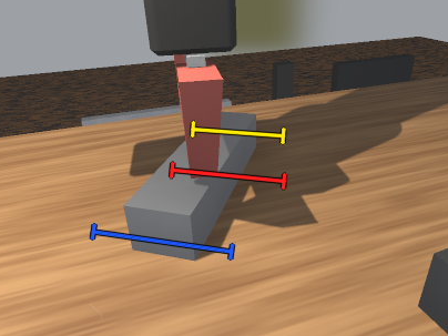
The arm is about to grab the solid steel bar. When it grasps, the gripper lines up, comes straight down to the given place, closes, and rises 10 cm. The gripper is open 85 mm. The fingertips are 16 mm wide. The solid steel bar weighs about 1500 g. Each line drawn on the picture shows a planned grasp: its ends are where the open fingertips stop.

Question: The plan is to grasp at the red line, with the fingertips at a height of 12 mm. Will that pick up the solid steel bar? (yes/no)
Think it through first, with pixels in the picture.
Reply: Open fingertips: (172, 170) and (284, 181)
Way in: clear.
The fingers overlap it by 20 mm from their tips.
Width at the pads: 39 mm
Once gripped, the pads press on it head-on.
Weight: about 1500 g
Center of mass: (206, 168), 1 mm horizontally from the middle of where it's gripped
The pads can hold that.
Answer: yes
